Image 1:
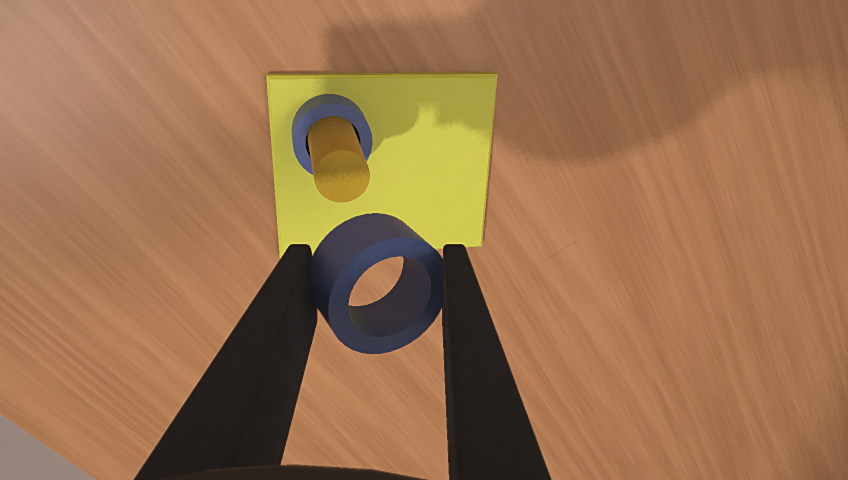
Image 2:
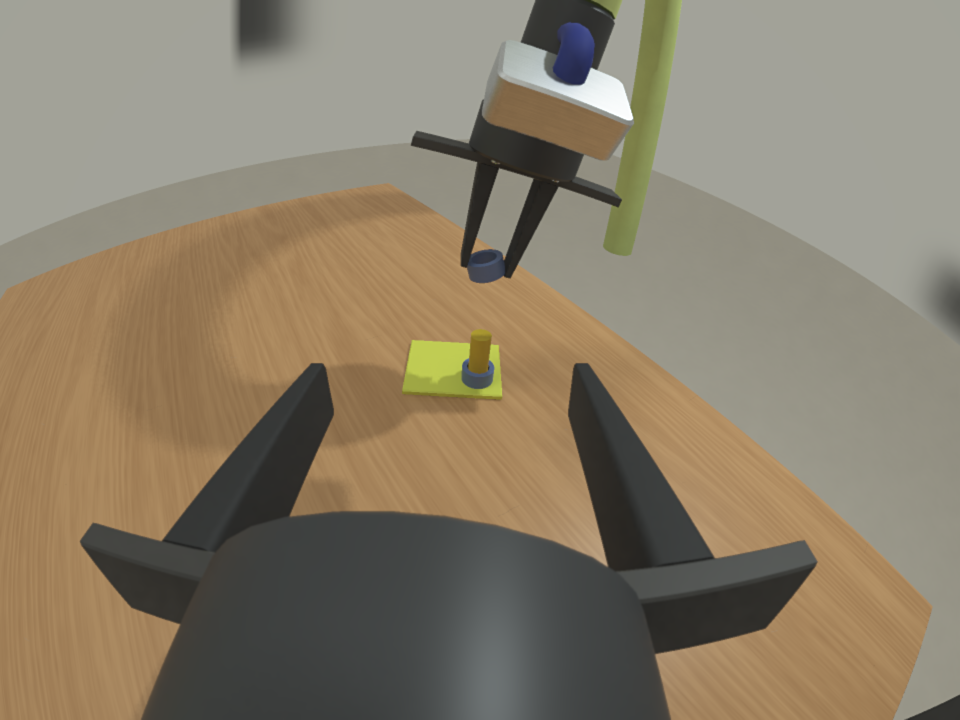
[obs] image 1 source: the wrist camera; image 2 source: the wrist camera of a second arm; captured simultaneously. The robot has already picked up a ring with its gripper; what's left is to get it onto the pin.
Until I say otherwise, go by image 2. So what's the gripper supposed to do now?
Swing the ring's rear end 15° to the right and 2° further from the camera, pivoting on its leading end. Shift the ring 1 mm nearer to the camera. Then guide it straight on.
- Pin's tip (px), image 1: (342, 176)
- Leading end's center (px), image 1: (365, 269)
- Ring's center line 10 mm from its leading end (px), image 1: (386, 292)
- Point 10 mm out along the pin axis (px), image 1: (346, 191)
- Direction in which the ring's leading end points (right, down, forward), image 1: [-0.46, -0.40, 0.79]
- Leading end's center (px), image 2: (487, 274)
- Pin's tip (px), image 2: (481, 335)
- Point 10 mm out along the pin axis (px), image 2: (482, 323)
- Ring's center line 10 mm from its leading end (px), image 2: (484, 260)
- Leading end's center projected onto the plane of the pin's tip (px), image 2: (481, 334)
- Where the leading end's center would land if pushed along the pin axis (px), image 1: (342, 180)

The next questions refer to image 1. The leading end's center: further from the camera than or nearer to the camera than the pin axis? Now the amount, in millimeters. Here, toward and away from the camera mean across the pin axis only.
1 mm further

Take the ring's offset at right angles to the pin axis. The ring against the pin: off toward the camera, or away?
away
